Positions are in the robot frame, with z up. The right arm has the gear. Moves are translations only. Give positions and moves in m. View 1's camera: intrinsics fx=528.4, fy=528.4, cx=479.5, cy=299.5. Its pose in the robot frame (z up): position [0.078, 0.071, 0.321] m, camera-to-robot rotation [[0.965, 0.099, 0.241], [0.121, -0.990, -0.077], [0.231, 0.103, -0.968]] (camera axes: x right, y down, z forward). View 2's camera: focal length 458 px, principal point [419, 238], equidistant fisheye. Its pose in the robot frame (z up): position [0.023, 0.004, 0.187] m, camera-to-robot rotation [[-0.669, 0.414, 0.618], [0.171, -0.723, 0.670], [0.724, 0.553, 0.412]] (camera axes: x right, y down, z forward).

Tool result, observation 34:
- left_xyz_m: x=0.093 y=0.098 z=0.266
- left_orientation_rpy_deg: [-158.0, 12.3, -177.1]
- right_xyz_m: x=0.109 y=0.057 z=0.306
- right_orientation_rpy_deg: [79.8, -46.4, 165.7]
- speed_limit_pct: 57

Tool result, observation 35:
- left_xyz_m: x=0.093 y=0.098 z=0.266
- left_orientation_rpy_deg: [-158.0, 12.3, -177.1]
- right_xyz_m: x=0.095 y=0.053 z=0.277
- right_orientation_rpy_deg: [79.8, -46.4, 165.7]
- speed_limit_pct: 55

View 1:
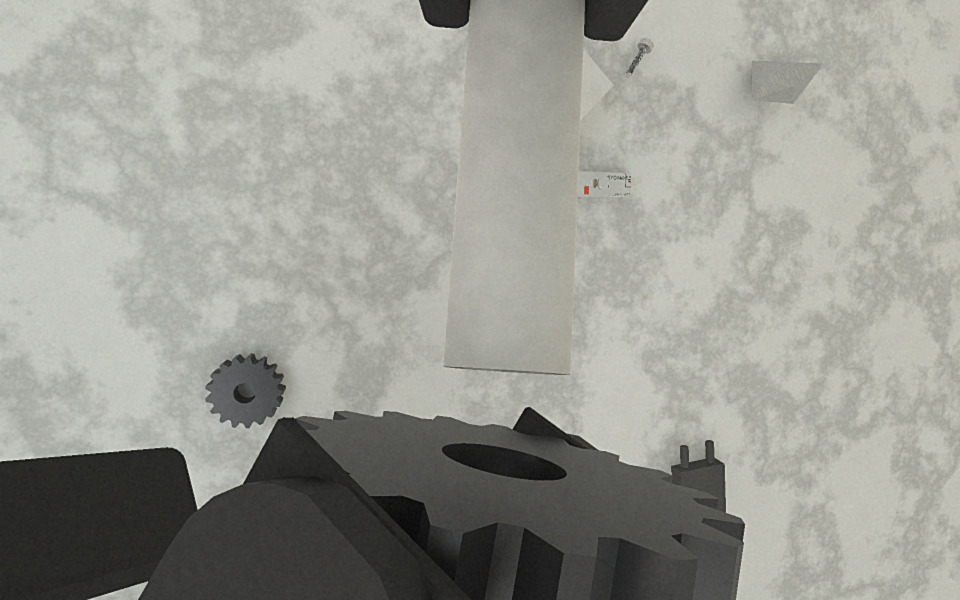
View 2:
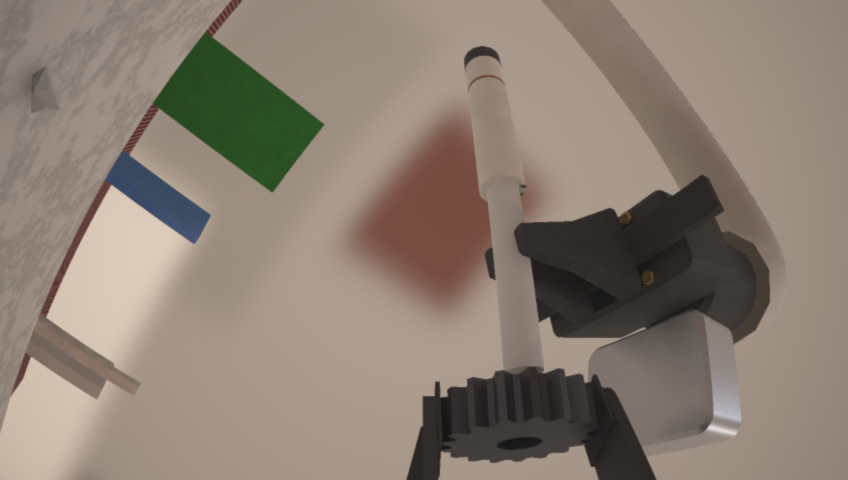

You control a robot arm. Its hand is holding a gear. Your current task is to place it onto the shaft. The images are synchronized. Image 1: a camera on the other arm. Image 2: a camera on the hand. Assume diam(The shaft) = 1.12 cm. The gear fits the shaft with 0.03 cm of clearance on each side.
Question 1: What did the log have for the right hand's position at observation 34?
x=0.109 y=0.057 z=0.306
